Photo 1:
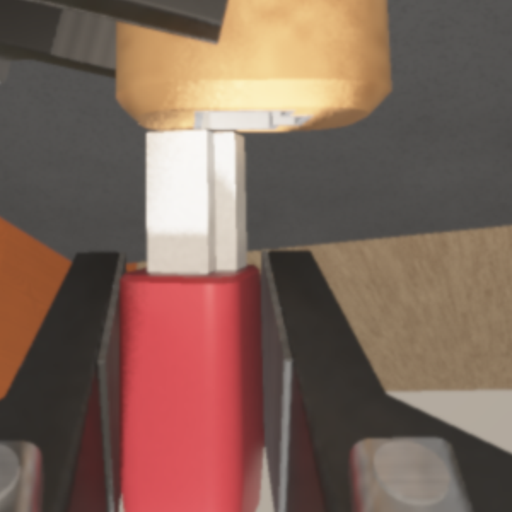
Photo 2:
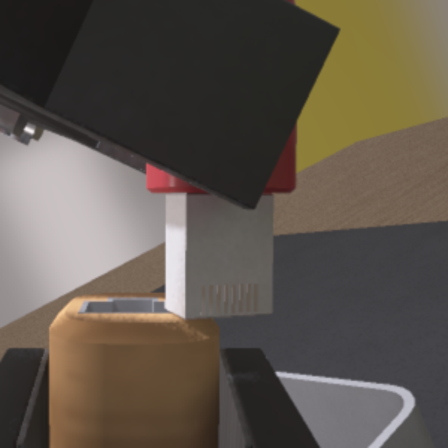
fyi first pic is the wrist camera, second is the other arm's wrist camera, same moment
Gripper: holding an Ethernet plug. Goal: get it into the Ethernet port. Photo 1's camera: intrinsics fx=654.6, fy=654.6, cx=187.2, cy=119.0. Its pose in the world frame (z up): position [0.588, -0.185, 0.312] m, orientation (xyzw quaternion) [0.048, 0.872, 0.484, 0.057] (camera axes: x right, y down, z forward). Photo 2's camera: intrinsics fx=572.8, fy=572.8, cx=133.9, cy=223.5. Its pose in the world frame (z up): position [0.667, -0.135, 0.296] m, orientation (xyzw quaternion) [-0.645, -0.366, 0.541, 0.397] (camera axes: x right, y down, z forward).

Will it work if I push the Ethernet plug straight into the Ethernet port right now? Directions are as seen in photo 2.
No. Turn the Ethernet plug 17 deg clockwise, as seen from its tail end. Shift the Ethernet plug 11.0 mm left and 3.8 mm to the far side. Then slide it straight in.
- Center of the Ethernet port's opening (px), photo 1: (239, 120)
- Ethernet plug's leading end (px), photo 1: (192, 135)
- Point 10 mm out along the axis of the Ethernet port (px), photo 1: (241, 224)
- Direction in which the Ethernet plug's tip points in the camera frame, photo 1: [-0.01, -0.99, 0.13]
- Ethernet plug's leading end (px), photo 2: (217, 312)
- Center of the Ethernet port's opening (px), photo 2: (132, 307)
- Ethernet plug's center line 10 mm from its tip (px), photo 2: (218, 233)
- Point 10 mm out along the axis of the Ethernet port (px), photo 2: (132, 232)
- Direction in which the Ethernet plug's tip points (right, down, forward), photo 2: [0.00, 1.00, 0.04]
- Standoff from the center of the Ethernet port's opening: 0.2 mm
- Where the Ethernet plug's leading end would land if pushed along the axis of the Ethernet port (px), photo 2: (217, 313)
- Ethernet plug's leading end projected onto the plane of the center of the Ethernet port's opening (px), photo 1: (192, 133)
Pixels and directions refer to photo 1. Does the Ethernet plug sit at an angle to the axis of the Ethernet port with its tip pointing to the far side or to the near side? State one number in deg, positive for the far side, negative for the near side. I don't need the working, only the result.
0
